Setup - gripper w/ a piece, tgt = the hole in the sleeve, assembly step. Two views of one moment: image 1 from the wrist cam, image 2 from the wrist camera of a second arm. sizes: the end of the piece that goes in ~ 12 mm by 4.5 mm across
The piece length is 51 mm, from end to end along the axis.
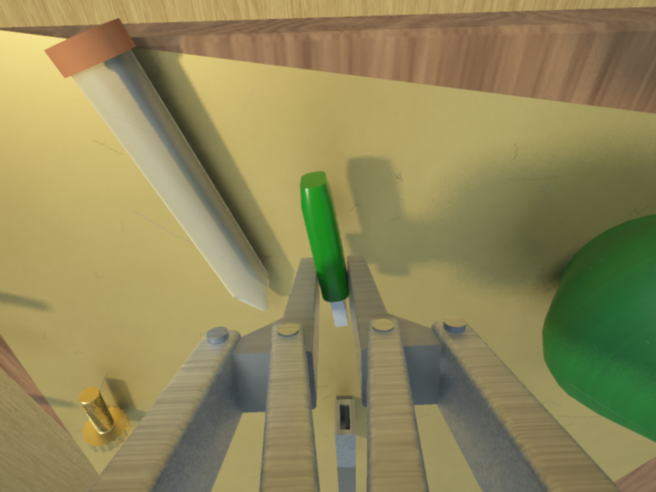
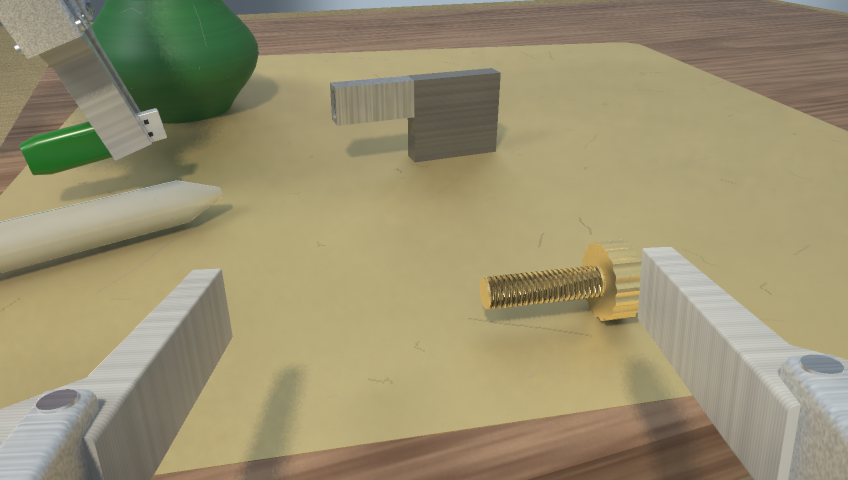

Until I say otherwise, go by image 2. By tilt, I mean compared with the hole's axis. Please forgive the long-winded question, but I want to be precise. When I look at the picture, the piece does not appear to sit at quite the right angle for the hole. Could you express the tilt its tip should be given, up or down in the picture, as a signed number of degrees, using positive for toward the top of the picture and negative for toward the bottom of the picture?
-10°
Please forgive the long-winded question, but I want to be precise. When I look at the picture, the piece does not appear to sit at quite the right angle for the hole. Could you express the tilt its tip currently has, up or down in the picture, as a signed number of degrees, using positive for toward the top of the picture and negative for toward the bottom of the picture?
+10°
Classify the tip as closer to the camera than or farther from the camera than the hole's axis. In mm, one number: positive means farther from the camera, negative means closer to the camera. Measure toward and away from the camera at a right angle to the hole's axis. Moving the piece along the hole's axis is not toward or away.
0
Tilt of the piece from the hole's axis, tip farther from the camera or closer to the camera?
farther
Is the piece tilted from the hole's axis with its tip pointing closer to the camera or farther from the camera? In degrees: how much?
5° farther
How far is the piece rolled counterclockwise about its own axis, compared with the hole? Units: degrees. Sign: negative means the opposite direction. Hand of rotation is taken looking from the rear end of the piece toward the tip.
+2
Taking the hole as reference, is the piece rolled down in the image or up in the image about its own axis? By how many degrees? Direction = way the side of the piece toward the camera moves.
2° up
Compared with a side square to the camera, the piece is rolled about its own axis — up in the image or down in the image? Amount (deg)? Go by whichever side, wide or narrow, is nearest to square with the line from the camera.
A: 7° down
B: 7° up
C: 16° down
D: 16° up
C
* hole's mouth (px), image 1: (344, 416)
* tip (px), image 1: (341, 314)
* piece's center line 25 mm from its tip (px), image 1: (329, 256)
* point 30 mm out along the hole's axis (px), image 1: (343, 382)
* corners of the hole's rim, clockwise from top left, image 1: (339, 404), (349, 404), (350, 429), (340, 429)
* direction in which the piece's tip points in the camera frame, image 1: [0.18, 0.84, 0.51]
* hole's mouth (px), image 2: (333, 104)
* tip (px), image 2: (161, 123)
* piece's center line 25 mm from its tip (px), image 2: (98, 140)
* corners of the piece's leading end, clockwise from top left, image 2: (156, 107), (157, 110), (167, 138), (165, 135)
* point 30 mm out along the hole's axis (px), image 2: (265, 110)
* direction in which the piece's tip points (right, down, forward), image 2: [0.87, -0.34, 0.36]
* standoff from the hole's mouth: 72 mm
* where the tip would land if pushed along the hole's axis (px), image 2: (333, 105)
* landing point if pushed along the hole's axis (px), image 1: (344, 414)
